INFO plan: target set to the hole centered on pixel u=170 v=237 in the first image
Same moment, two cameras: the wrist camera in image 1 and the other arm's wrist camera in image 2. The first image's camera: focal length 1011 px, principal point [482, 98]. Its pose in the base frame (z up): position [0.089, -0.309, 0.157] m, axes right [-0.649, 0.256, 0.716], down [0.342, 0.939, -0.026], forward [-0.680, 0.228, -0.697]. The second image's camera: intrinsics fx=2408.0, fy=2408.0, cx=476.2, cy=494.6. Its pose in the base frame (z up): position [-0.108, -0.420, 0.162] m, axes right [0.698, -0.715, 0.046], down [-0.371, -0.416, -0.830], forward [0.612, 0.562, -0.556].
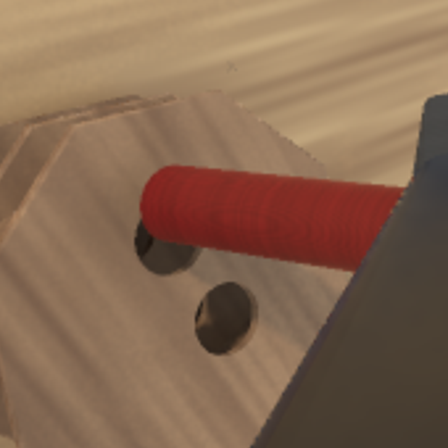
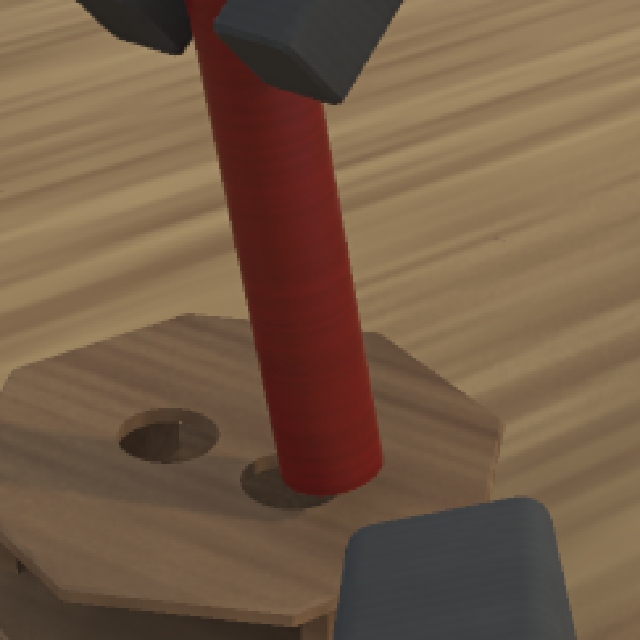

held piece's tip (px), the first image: [172, 203]
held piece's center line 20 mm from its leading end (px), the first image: [276, 216]
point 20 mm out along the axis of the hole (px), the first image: [251, 249]
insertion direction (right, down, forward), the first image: [-0.72, 0.03, 0.70]
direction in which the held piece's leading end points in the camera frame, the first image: [-0.82, -0.02, 0.58]
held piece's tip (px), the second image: [332, 465]
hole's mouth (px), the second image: [292, 480]
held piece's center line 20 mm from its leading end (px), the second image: [299, 291]
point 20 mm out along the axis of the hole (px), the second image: [293, 306]
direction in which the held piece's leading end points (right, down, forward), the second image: [0.12, 0.81, 0.57]
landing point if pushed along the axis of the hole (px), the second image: [331, 502]
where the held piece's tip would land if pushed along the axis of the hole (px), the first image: [156, 201]
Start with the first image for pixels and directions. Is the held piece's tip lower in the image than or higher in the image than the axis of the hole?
higher
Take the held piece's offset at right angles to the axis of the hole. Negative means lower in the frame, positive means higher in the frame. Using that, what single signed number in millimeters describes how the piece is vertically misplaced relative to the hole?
+4.7 mm
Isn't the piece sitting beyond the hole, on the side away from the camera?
No
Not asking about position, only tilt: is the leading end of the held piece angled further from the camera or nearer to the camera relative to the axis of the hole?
nearer
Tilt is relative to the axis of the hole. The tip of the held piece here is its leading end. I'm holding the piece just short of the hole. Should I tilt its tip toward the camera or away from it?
Away from the camera.
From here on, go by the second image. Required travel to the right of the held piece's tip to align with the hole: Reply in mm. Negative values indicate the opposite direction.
-3.9
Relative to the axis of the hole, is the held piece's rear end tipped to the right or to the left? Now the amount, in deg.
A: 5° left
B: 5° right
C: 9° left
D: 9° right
C
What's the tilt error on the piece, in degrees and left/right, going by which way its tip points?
9° right
